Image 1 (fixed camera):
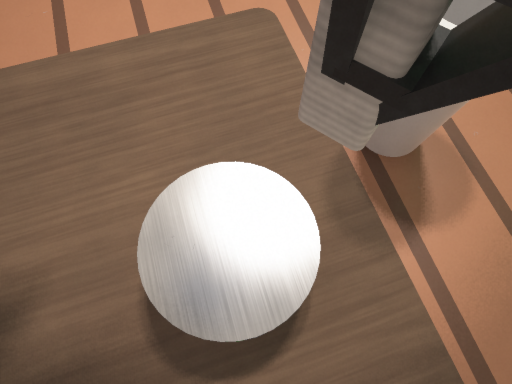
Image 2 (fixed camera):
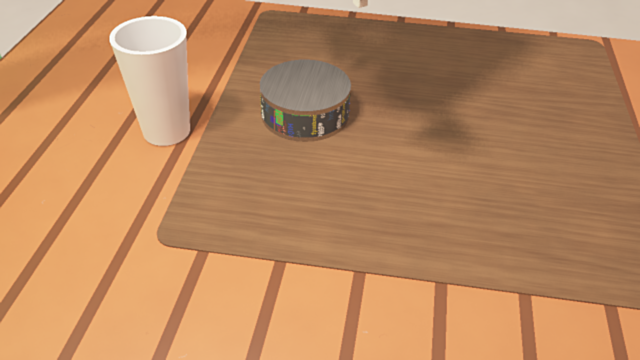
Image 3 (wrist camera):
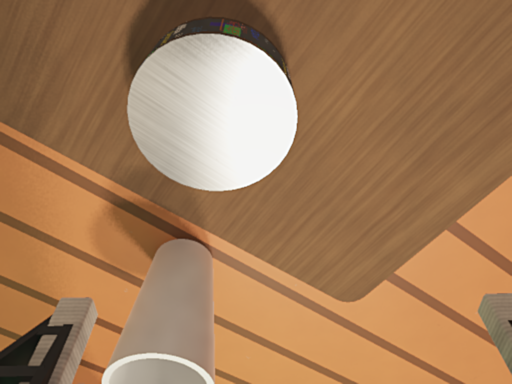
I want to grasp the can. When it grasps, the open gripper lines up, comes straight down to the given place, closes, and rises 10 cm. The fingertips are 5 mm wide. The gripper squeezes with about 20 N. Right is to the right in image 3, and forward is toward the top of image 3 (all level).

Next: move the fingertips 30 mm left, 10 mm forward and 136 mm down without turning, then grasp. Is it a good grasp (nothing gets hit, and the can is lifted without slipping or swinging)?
Yes
